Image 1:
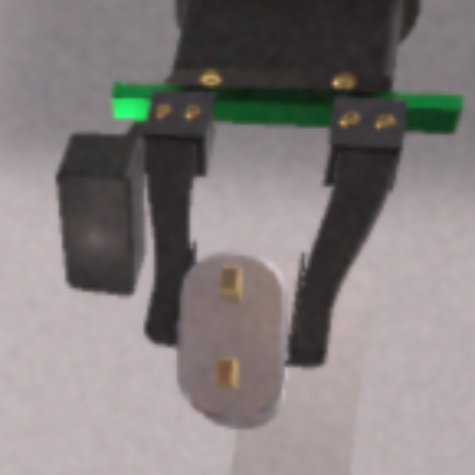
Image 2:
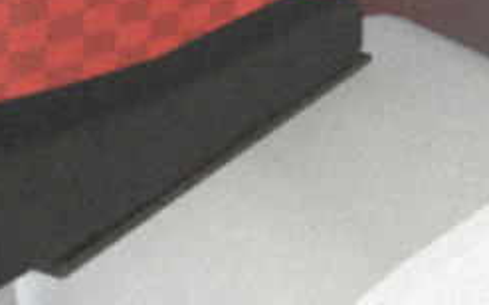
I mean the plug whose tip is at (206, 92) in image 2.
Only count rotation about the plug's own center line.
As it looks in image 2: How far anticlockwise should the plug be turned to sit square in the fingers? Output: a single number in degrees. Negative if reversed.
5
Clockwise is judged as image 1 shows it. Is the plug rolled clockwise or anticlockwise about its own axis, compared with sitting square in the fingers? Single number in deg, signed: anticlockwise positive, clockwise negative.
5
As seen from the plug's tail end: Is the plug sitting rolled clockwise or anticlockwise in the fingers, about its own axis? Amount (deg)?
Clockwise, 5°
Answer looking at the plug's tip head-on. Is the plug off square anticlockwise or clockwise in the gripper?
Anticlockwise
